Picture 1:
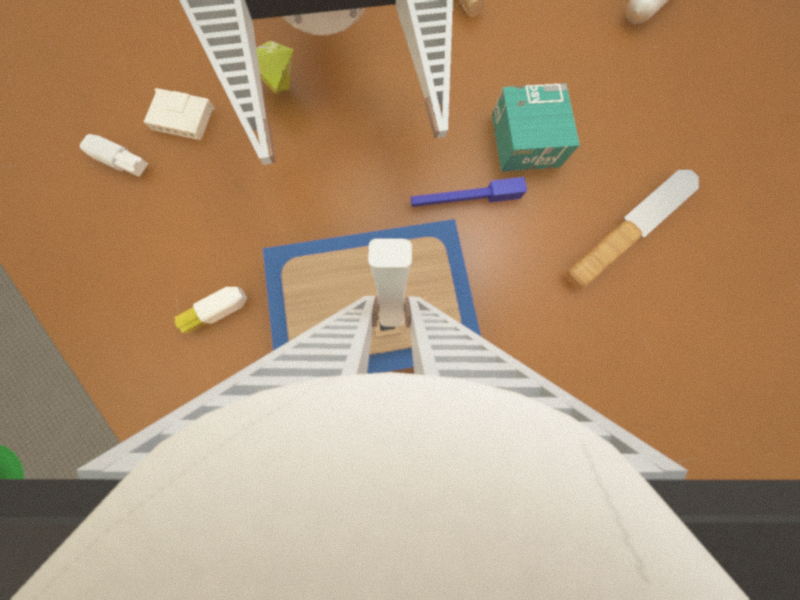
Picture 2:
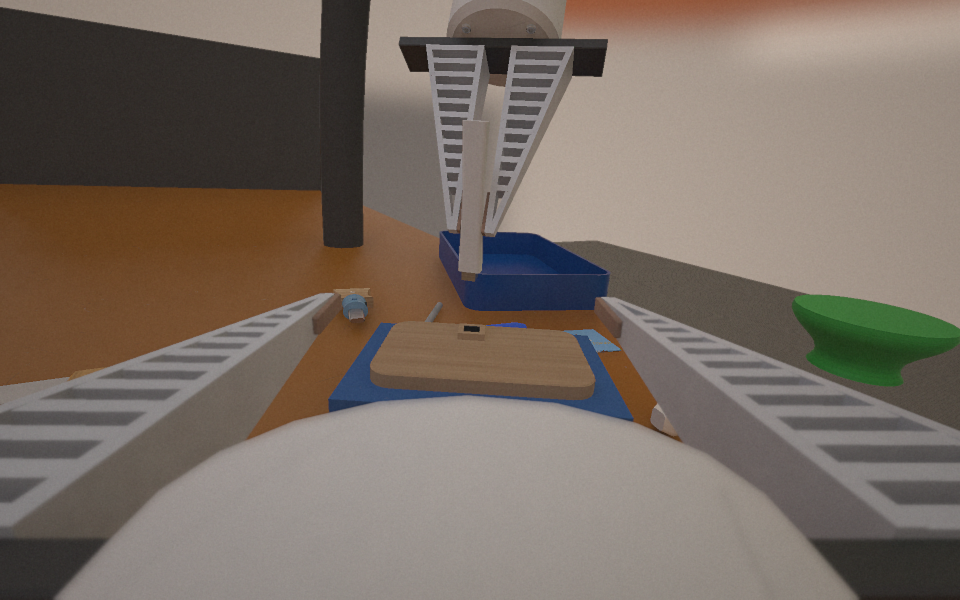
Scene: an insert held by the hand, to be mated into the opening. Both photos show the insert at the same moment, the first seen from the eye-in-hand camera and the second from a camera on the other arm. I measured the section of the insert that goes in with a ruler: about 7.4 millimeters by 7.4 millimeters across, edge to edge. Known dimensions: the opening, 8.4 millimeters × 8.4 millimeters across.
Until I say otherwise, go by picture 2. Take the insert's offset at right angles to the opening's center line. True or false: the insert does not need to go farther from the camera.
True

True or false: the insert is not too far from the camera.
False

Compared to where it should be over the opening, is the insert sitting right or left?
left

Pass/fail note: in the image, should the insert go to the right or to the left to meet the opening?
To the right

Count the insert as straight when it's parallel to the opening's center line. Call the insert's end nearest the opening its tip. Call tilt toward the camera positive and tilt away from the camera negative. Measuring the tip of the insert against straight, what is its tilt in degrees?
-6°

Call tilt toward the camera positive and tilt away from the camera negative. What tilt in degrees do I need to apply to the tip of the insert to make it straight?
+6°

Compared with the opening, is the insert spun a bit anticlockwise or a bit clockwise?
clockwise

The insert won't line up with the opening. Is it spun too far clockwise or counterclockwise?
It's spun 11° too far clockwise.

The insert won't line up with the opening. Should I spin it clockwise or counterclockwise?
Spin it 11° counterclockwise.
